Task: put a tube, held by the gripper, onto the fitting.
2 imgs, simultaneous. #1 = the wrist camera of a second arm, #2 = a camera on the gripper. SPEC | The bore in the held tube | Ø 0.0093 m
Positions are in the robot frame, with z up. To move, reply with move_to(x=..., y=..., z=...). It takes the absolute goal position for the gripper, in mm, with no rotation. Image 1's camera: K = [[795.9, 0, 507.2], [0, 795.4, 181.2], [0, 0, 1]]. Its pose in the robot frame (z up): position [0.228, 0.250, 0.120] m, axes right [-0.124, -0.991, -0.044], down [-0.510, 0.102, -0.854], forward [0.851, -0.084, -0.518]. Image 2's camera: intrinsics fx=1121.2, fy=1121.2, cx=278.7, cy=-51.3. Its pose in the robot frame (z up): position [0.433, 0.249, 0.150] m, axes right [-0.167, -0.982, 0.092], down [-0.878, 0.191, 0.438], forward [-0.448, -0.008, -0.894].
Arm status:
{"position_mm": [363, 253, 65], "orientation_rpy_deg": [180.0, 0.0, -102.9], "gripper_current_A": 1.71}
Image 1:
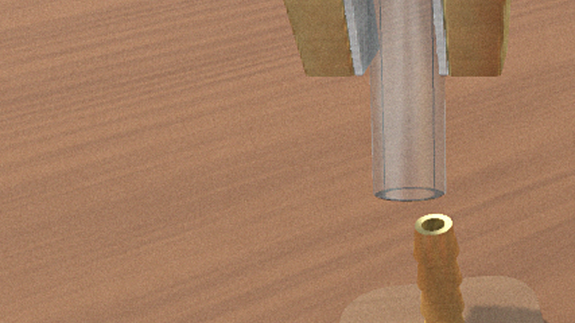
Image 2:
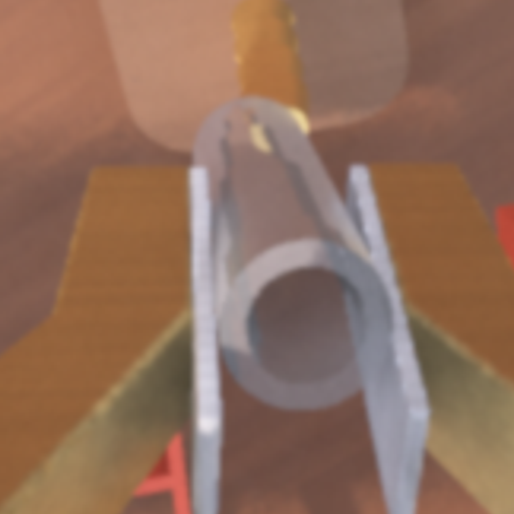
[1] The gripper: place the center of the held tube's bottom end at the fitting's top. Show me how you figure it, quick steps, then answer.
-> Now at [363, 253, 65]
Move by [-2, -4, -6]
x: 363 - 2 = 361
y: 253 - 4 = 249
z: 65 - 6 = 59
So: move_to(x=361, y=249, z=59)
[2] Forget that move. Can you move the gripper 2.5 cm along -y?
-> move_to(x=363, y=228, z=65)
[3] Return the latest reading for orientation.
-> [180.0, 0.0, -102.9]
